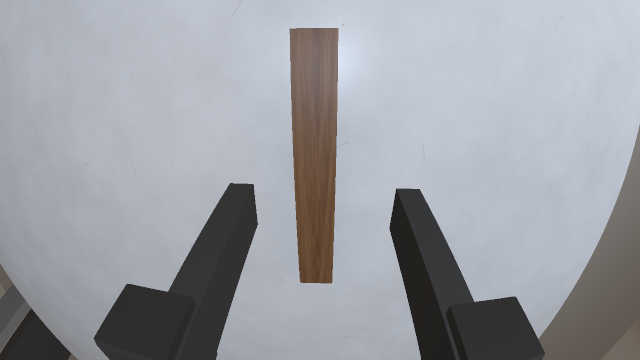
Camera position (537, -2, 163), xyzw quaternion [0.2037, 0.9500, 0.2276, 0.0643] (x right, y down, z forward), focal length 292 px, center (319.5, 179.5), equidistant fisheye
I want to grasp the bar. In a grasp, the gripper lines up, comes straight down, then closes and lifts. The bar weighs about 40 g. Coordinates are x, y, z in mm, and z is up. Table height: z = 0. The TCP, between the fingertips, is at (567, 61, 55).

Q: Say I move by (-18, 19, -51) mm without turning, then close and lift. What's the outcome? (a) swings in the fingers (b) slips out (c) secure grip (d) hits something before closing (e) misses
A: d

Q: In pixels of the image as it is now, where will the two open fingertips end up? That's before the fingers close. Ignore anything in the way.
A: (315, 173) and (413, 177)

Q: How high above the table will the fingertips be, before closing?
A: 4 mm

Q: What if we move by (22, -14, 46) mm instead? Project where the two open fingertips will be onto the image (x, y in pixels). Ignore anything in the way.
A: (156, 264) and (336, 280)

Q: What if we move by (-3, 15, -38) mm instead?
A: (287, 188) and (392, 192)

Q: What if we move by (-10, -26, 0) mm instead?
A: (245, 147) and (396, 151)

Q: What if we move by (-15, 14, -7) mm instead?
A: (301, 210) and (427, 212)

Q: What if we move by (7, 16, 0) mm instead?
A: (260, 235) and (388, 239)

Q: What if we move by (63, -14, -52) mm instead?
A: (185, 177) and (273, 180)

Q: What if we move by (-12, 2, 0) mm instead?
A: (280, 199) and (417, 202)

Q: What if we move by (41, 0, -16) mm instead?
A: (200, 213) and (310, 219)
